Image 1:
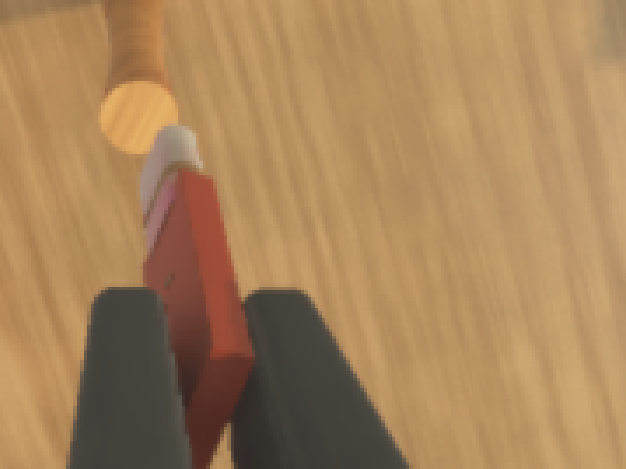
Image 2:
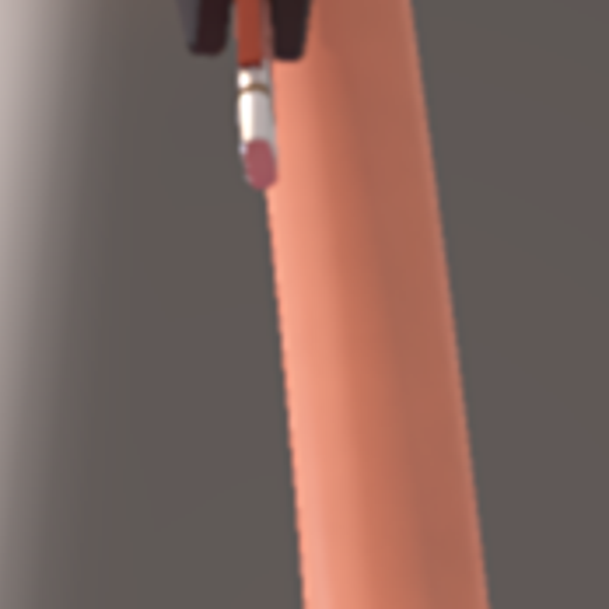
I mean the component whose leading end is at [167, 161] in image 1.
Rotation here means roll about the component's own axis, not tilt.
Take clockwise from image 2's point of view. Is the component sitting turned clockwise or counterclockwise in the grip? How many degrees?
16.8 deg counterclockwise
